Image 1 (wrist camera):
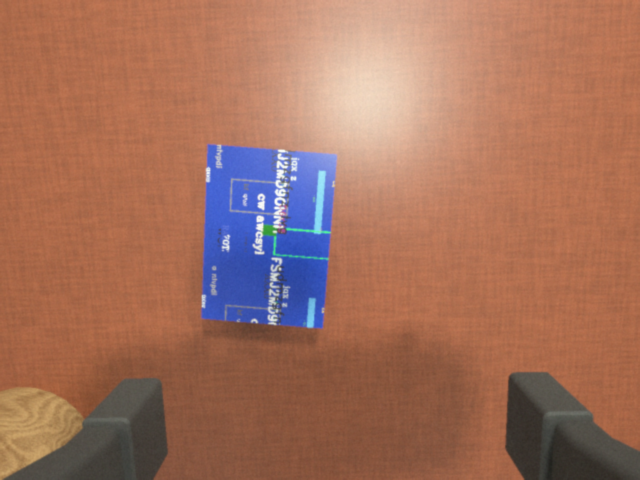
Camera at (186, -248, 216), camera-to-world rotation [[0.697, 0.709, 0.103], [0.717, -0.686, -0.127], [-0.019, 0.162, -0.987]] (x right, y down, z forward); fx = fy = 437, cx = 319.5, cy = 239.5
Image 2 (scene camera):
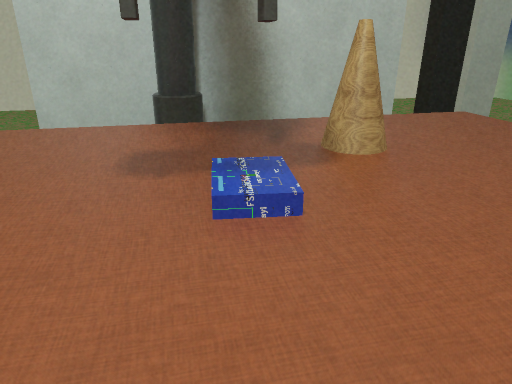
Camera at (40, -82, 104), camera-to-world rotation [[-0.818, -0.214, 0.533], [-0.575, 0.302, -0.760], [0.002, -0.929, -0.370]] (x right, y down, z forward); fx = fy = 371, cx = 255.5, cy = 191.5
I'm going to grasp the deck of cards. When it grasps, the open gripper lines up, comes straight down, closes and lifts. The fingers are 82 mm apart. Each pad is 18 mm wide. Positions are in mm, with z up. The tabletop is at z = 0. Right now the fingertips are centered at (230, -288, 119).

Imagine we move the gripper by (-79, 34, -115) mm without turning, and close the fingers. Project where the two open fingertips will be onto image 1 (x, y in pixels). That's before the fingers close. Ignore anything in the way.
(180, 125) and (353, 119)

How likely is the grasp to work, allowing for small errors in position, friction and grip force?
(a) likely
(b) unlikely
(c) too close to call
b
